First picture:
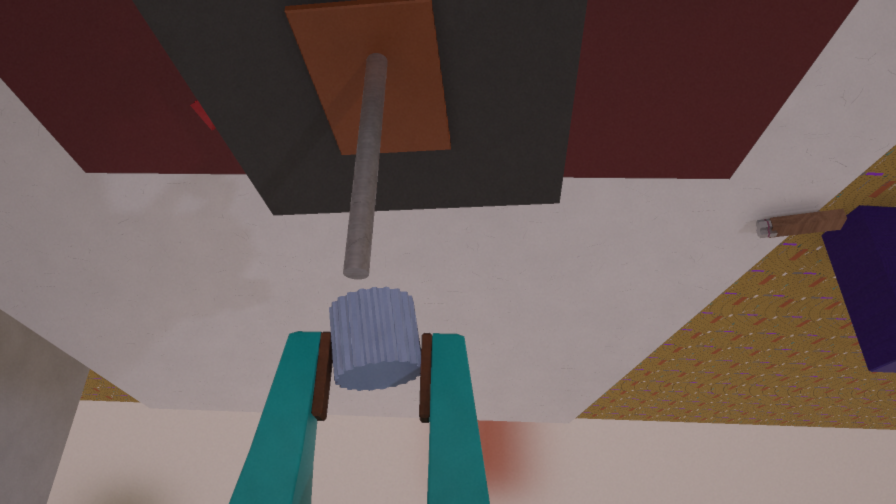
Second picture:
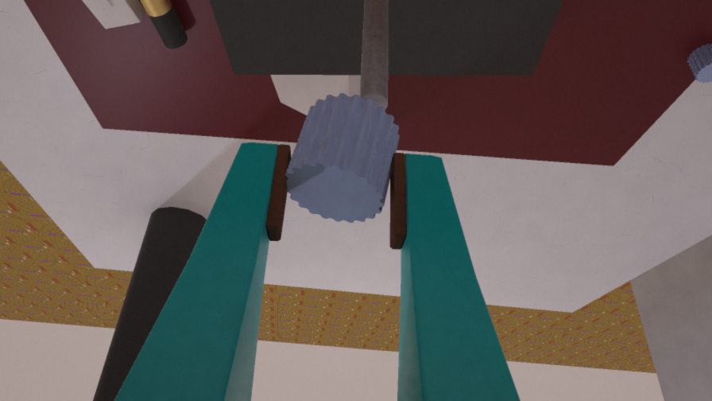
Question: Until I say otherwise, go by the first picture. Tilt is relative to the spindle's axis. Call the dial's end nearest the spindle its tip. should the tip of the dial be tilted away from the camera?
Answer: no
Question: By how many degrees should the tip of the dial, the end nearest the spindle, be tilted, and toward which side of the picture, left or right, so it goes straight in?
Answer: 10° to the right
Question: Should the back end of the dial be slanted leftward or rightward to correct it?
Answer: It should be slanted leftward.
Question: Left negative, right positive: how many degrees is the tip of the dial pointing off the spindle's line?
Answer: -10°
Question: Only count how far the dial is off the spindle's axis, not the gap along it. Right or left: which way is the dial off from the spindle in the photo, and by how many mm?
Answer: Right, 4 mm
